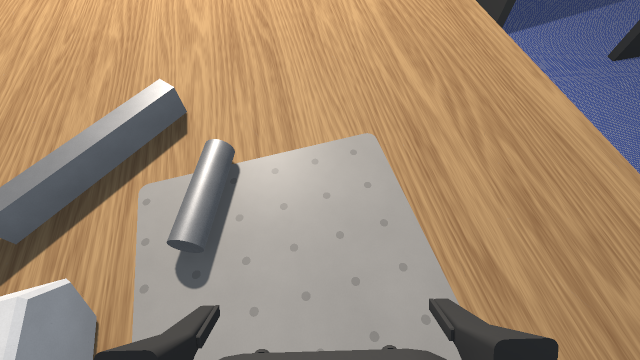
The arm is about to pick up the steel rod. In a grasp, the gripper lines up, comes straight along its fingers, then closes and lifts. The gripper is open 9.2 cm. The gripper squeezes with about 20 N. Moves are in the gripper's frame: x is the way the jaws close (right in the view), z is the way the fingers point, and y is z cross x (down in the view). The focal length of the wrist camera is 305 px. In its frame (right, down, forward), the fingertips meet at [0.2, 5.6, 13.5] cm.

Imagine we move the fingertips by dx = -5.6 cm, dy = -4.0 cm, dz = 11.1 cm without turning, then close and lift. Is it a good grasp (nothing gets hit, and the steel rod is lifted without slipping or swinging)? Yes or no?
No

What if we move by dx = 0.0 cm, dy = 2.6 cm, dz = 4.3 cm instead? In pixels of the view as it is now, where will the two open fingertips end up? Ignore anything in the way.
[246, 309] and [402, 305]

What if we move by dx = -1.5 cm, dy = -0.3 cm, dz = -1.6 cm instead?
[167, 325] and [404, 318]

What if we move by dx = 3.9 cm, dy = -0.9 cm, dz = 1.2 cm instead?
[309, 275] and [502, 269]

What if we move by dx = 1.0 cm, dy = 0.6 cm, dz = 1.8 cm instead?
[253, 299] and [436, 294]
